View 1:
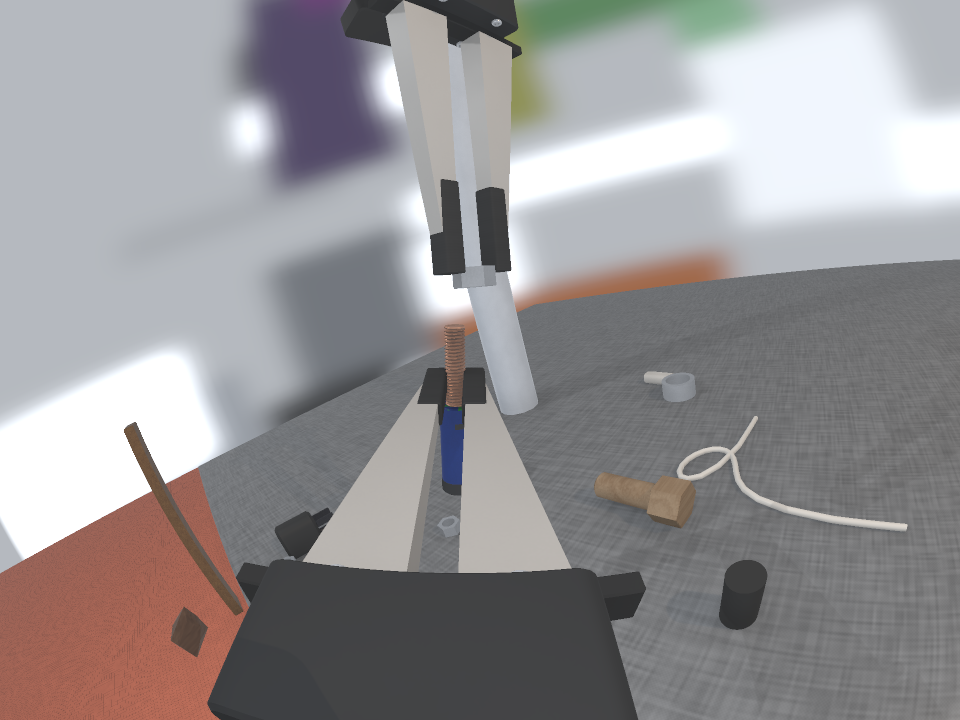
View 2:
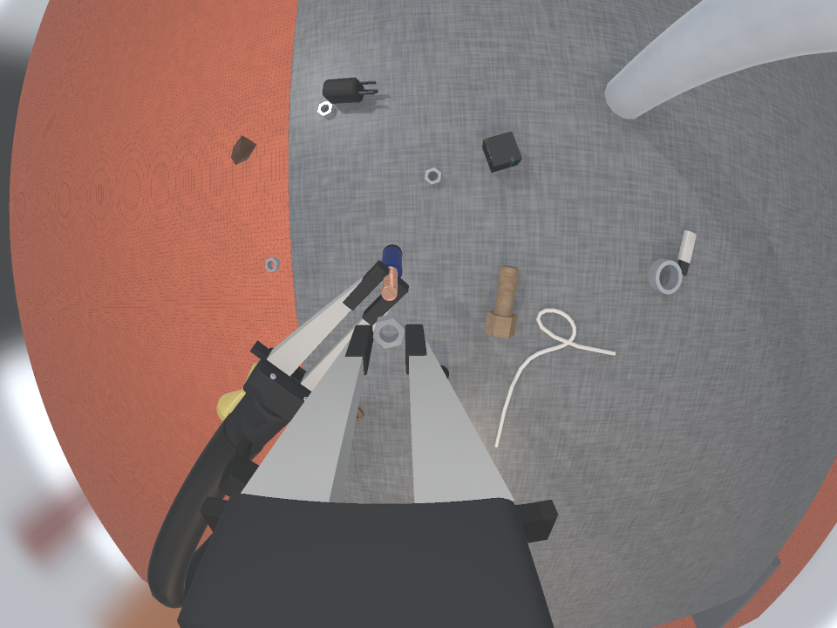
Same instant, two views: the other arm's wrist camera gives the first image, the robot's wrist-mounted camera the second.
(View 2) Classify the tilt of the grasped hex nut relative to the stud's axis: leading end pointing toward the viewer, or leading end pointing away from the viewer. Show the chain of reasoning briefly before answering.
If it were straight, the grasped hex nut would be seen about 29° from end-on
It's seen about 22° from end-on
Its back end leans 29 - 22 = 7° toward the viewer, so its leading end points away from the viewer
So: Away
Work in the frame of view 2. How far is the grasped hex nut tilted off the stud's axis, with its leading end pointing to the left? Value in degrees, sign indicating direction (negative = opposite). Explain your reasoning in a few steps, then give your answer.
Leading end at [389, 328]
10 mm back along its center line: [388, 334]
If it were straight, that would be at [389, 336]
The difference has a component of 0.3 px to the left
At about 1.84 px/mm, that's 0.3 / 1.84 = 0.2 mm
Its back end leans asin(0.2 / 10) = 1° that way, so its leading end points to the right
So: -1
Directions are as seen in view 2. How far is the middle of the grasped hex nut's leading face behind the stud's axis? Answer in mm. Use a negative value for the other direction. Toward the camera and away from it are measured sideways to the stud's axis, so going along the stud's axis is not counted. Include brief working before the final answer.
View 2: leading end at [389, 328], stud at [389, 293]
View 1: leading end at [474, 287], stud at [454, 325]
Let g be the gap along the axis, d the offset away from view 2's camera, and s the offset to the right in view 2
s ≈ 1.3 mm
In view 2 it looks 19.4 mm out along the axis: 0.39 g + 0.92 d - 0.01 s = 19.4
In view 1 it looks 16.4 mm out along the axis: 0.99 g - 0.14 d + 0.1 s = 16.4
Solving: g = 18.3 mm, d = 13.3 mm
So: +13.3
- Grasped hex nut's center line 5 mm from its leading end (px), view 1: [473, 275]
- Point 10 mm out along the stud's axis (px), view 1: [454, 304]
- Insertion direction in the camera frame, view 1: [0.00, 0.97, 0.25]
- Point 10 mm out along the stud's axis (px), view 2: [388, 300]
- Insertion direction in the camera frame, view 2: [-0.05, -0.44, 0.90]
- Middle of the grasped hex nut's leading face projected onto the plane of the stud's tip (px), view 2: [390, 313]
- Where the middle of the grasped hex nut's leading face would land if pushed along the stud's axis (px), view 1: [474, 329]
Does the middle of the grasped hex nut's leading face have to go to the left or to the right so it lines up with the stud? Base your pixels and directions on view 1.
Left
